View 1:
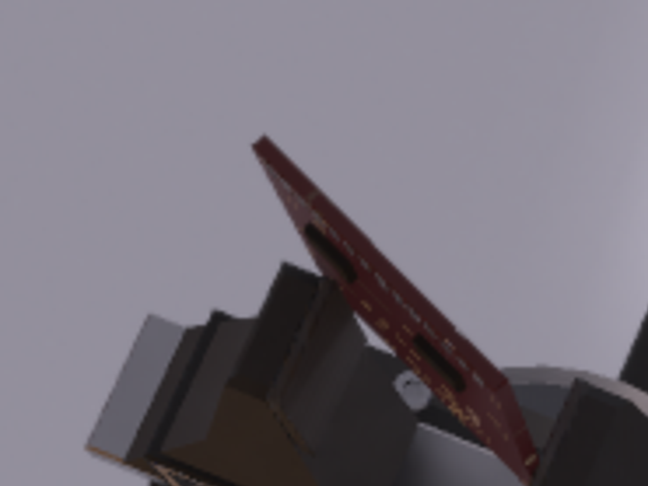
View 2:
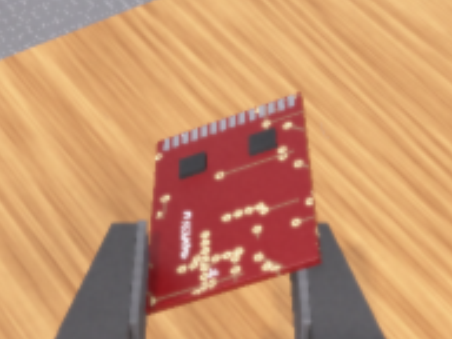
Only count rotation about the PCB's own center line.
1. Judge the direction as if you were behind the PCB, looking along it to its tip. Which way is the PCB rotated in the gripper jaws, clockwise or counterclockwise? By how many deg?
23 degrees counterclockwise
